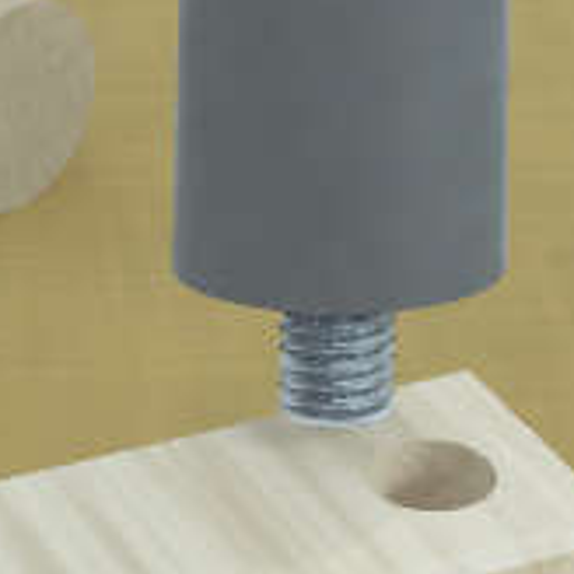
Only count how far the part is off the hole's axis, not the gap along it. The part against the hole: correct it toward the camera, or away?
toward the camera

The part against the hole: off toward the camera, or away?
away

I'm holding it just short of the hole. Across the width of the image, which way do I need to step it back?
To the right.

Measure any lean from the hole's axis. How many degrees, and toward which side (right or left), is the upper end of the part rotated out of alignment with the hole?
3° to the left

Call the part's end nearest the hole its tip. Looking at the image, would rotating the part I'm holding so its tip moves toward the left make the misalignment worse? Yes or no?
No

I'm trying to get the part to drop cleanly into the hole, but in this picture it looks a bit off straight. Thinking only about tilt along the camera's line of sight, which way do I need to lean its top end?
Toward the camera

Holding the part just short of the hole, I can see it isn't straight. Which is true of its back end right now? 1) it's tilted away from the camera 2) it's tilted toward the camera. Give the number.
1
